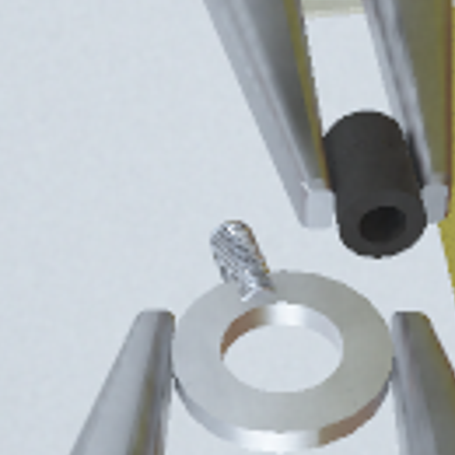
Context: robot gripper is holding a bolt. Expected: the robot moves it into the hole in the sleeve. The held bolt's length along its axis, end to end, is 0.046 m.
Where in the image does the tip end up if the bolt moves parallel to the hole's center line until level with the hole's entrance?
[229, 233]
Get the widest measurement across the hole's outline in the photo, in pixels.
50 px
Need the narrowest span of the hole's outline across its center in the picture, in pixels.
36 px
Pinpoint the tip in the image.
[229, 237]
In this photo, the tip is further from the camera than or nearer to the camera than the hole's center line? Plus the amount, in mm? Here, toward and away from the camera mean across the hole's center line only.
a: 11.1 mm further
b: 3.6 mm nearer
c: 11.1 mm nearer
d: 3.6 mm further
b
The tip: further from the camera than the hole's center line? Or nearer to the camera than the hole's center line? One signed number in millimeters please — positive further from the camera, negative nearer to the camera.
-3.6
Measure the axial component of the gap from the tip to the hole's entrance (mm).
1.0 mm
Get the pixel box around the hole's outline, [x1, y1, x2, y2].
[358, 206, 407, 243]
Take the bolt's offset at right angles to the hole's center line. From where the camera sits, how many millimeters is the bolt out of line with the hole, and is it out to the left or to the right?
26.7 mm, to the left
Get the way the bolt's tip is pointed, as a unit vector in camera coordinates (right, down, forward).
[-0.32, -0.55, 0.77]
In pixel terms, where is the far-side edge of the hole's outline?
[384, 243]
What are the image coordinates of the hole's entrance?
[383, 225]
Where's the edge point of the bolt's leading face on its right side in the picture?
[250, 230]
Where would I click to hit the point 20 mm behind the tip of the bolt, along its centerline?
[264, 315]
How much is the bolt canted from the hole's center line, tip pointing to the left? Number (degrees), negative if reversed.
13
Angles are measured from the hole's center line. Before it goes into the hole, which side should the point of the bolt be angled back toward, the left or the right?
It should be angled back toward the right.
